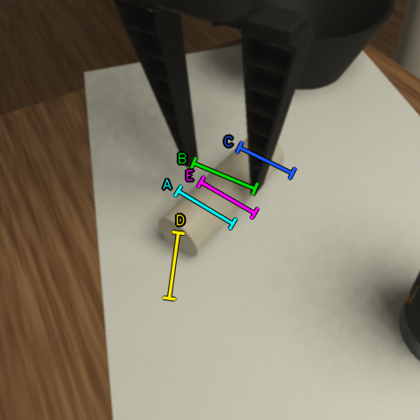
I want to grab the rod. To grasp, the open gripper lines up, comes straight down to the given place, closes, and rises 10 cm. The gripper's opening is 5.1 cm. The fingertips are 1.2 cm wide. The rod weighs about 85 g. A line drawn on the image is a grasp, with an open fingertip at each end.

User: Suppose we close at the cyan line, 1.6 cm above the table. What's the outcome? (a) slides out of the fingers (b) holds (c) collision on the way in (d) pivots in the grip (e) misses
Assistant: b
